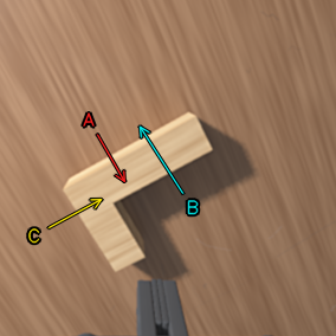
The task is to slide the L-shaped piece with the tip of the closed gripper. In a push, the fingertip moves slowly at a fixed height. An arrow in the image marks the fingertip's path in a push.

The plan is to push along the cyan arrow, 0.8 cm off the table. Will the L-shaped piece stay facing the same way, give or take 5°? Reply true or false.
false
